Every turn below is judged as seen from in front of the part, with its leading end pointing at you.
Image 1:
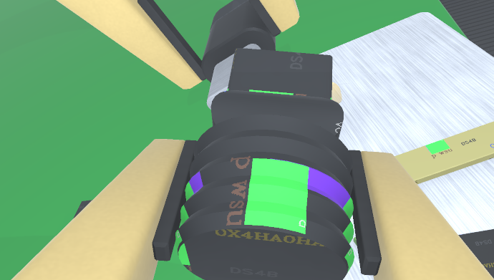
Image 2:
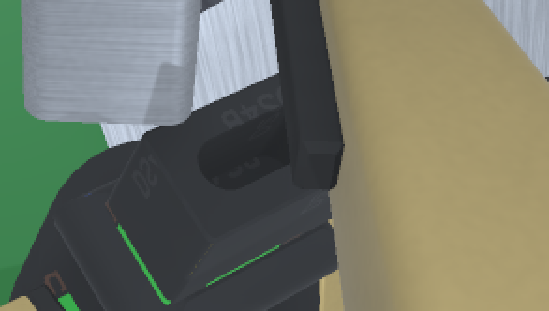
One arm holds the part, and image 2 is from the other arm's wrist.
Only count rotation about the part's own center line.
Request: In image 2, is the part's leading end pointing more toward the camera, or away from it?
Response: Toward
